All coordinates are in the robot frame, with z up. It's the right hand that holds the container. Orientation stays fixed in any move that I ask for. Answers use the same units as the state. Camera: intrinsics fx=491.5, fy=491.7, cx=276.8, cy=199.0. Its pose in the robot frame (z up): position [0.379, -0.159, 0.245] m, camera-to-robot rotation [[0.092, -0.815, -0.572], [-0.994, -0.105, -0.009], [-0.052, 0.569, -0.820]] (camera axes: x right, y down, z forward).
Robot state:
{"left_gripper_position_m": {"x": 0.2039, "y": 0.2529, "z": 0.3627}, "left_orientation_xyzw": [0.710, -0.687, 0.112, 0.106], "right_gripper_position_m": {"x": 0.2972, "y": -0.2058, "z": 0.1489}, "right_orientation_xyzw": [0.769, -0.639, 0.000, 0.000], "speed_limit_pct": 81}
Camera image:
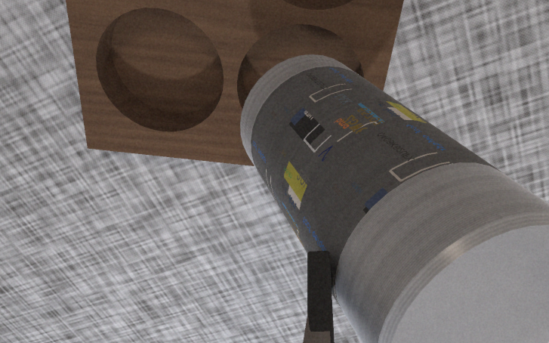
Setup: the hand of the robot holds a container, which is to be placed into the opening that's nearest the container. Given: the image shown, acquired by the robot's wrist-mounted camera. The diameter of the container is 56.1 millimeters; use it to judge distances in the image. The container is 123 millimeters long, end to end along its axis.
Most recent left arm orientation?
[0.710, -0.687, 0.112, 0.106]
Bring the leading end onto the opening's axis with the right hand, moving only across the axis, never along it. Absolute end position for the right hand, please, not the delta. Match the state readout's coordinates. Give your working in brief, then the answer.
Now at {"x": 0.2972, "y": -0.2058, "z": 0.1489}
Move by {"x": 0.0016, "y": 0.0014, "z": 0.0000}
x: 0.2972 + 0.0016 = 0.2988
y: -0.2058 + 0.0014 = -0.2044
z: 0.1489 + 0.0000 = 0.1489
Final answer: {"x": 0.2988, "y": -0.2044, "z": 0.1489}
